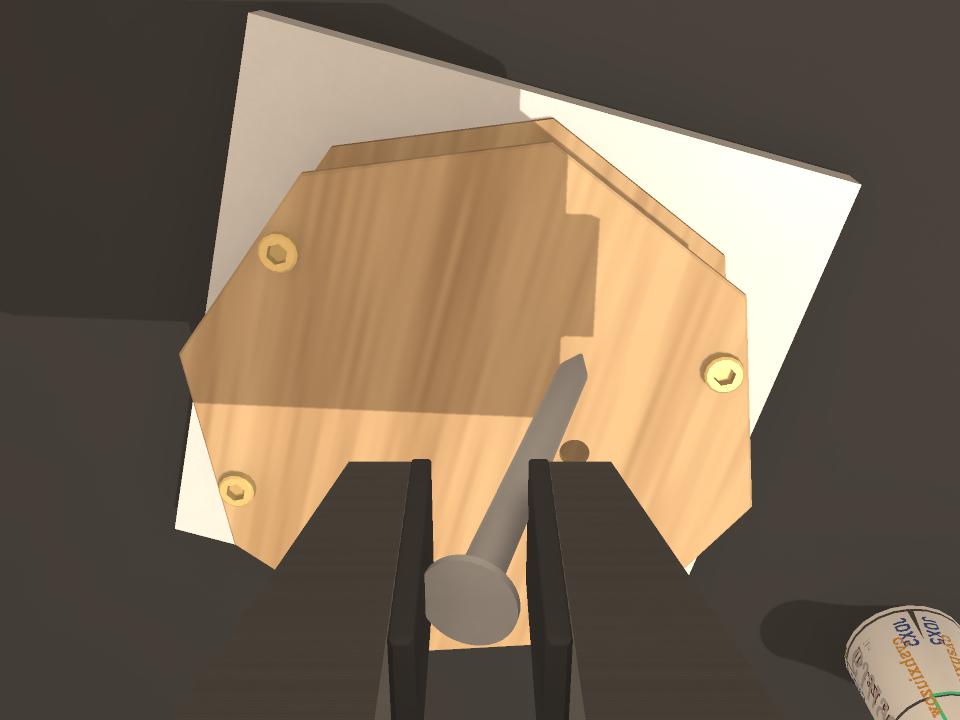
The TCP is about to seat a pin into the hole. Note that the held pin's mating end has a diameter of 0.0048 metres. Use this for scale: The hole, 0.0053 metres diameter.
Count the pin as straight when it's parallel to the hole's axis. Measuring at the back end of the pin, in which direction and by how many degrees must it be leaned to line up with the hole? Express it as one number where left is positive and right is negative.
-12°
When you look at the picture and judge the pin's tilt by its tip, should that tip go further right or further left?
The tip should go further left.
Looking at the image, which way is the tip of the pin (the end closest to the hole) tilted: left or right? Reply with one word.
right
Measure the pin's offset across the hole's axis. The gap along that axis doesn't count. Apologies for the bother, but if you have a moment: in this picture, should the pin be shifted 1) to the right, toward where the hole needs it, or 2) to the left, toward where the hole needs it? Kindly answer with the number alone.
2
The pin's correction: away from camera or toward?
Away from the camera.
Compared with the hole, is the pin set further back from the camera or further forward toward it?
Further forward
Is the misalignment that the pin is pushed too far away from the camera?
No
